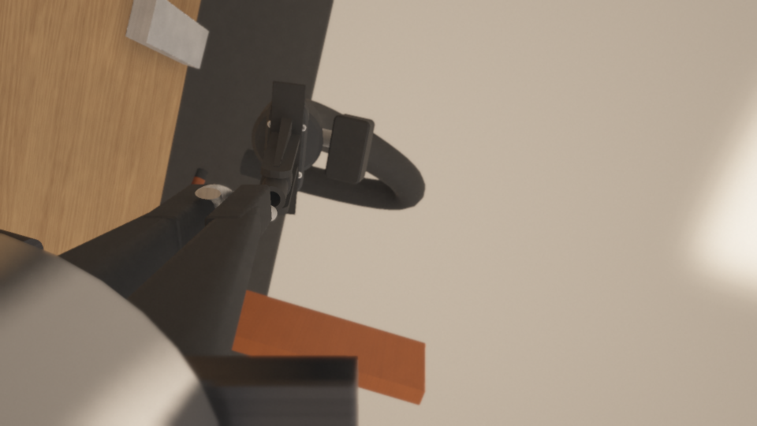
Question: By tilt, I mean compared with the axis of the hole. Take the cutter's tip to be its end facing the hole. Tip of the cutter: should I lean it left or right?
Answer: Left.
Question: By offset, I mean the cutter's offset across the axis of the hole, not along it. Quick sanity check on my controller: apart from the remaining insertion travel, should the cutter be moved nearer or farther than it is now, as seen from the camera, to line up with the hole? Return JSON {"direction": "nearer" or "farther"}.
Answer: {"direction": "nearer"}
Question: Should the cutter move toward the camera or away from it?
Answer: toward
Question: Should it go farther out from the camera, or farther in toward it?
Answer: Farther in toward the camera, 1.4 mm.
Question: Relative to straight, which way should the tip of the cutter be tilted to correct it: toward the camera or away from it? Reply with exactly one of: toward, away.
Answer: toward
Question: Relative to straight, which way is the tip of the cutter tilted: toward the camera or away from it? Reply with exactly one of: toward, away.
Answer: away
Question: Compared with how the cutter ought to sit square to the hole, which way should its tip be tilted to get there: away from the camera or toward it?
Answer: Toward it
